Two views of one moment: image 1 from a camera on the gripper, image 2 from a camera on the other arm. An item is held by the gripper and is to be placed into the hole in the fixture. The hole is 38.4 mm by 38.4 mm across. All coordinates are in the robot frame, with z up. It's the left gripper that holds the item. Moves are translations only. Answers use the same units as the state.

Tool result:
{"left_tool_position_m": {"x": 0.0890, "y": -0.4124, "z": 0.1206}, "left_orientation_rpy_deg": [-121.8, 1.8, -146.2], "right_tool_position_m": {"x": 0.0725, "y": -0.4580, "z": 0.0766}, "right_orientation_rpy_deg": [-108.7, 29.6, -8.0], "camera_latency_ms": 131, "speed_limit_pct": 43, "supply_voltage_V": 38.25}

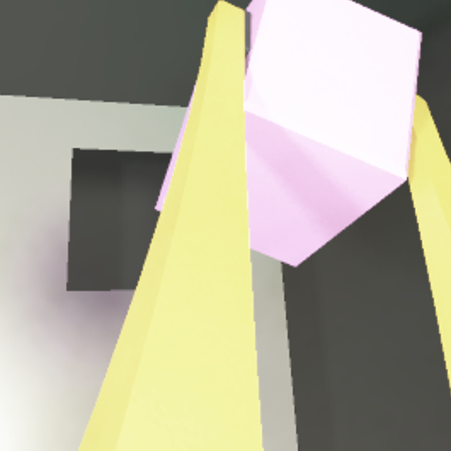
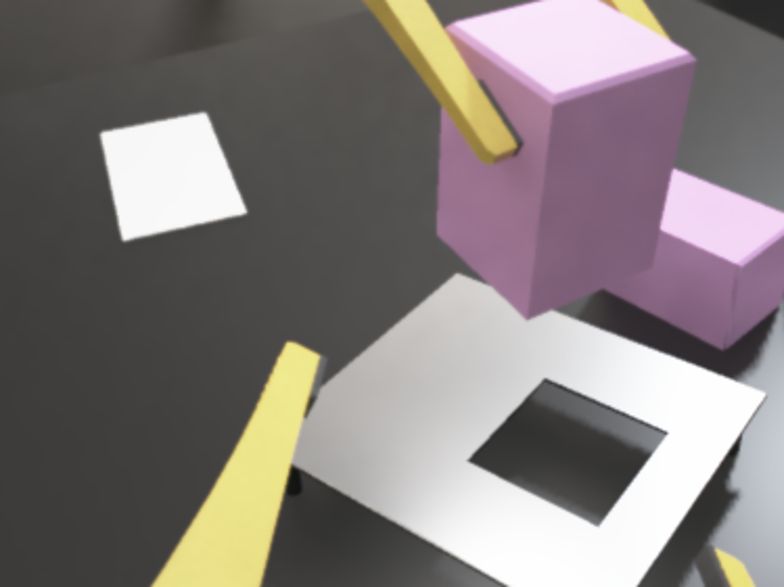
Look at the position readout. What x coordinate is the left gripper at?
0.0890 m

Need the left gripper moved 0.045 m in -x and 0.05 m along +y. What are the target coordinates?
{"x": 0.0440, "y": -0.3624, "z": 0.1206}
